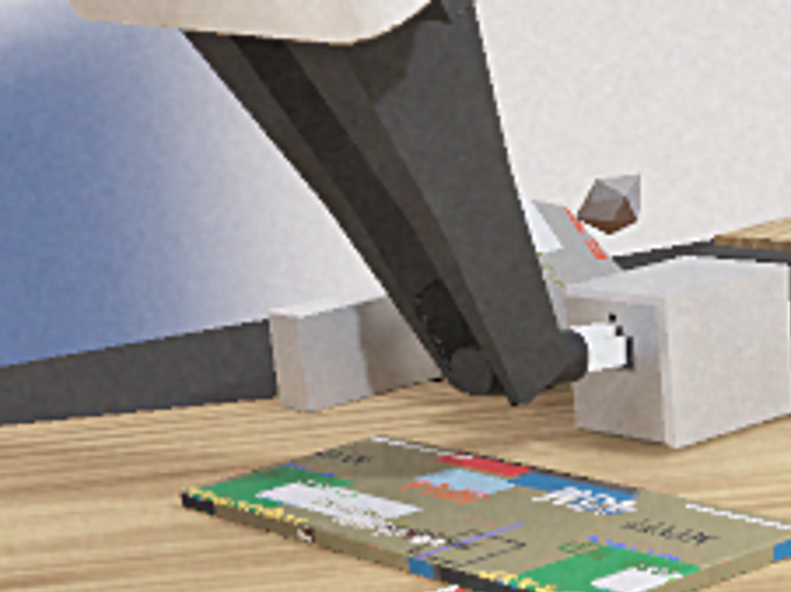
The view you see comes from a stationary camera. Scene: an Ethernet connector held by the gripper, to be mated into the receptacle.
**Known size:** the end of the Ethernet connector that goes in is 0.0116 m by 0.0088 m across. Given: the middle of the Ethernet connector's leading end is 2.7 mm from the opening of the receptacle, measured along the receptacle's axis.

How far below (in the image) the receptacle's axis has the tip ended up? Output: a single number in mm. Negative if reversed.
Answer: -1.6
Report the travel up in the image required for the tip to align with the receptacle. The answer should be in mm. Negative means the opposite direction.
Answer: -1.6
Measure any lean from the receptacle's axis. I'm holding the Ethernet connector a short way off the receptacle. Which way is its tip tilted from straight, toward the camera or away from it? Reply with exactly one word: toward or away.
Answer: away
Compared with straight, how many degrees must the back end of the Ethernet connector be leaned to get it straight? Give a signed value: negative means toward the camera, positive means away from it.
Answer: +11°
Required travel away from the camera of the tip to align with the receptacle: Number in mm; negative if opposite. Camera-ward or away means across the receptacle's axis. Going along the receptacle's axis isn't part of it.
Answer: 0.5
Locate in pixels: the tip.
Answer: (606, 347)
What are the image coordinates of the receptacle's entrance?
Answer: (615, 352)
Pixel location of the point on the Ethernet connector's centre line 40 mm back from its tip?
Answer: (497, 367)
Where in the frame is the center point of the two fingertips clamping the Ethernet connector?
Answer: (512, 378)
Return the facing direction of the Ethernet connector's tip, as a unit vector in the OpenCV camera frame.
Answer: [0.68, -0.26, 0.68]
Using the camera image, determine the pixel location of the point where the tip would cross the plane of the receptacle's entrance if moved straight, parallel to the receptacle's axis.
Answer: (615, 345)
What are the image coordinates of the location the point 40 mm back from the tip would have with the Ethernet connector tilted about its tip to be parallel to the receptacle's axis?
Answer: (478, 383)
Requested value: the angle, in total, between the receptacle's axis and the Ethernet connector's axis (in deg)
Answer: 12 degrees
